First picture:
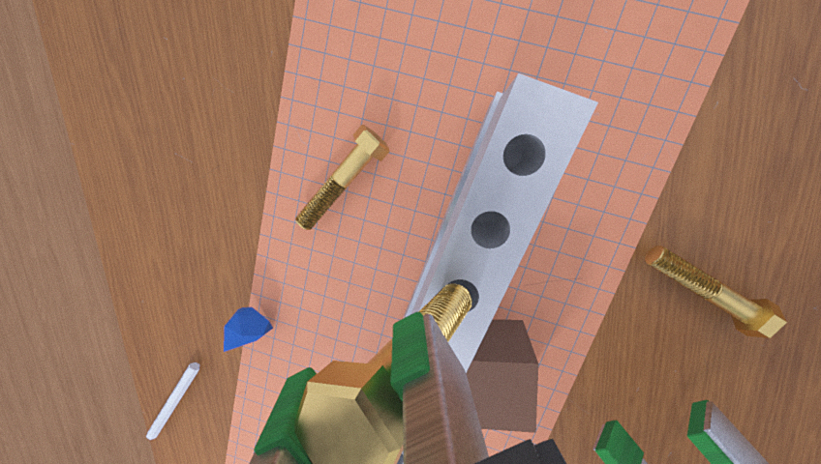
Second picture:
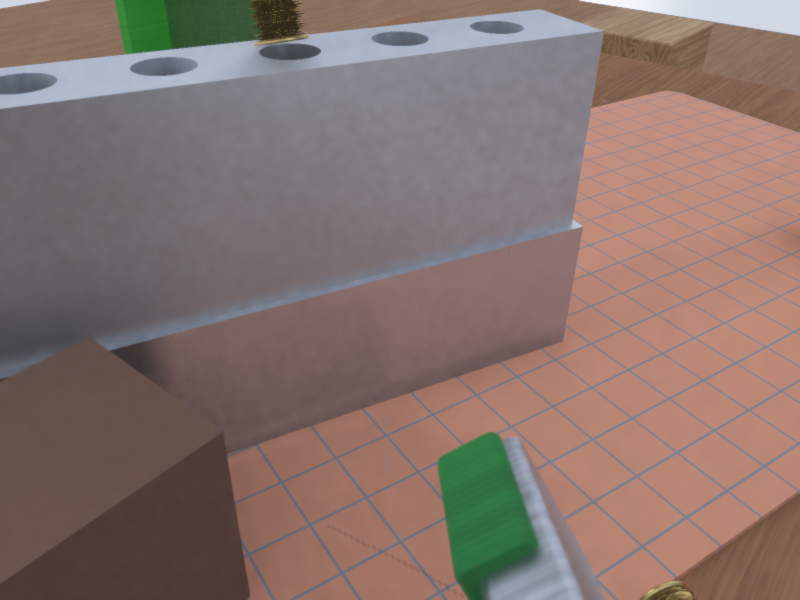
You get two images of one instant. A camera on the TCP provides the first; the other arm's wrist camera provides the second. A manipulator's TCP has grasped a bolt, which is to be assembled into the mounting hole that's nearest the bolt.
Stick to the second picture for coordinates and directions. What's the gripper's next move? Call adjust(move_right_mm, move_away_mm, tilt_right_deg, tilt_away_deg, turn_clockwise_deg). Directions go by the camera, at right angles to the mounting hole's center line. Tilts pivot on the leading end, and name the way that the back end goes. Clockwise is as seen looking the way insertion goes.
adjust(1.5, -1.0, 7, -14, 0)

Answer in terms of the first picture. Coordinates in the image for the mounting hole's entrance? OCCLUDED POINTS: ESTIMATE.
(460, 296)

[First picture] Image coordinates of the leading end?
(455, 299)

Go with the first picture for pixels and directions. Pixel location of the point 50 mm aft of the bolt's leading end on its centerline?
(391, 377)

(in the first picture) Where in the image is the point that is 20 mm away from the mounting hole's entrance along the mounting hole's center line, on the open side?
(460, 324)

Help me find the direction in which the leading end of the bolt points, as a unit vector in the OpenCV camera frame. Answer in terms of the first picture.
[0.40, -0.16, 0.90]

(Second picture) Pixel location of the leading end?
(282, 42)

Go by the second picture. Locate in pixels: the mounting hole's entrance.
(290, 51)

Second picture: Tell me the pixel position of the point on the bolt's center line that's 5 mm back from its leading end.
(277, 16)

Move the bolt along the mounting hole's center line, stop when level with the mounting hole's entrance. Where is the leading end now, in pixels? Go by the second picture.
(282, 50)

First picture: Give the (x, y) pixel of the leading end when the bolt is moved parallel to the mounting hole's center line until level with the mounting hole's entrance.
(455, 297)

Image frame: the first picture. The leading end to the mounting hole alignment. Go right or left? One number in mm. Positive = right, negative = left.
1.8

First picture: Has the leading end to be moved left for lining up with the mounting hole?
No

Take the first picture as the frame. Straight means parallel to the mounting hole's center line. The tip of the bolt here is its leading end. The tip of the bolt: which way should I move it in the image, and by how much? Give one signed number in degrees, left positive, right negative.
15°

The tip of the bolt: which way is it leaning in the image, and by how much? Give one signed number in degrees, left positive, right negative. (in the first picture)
-15°
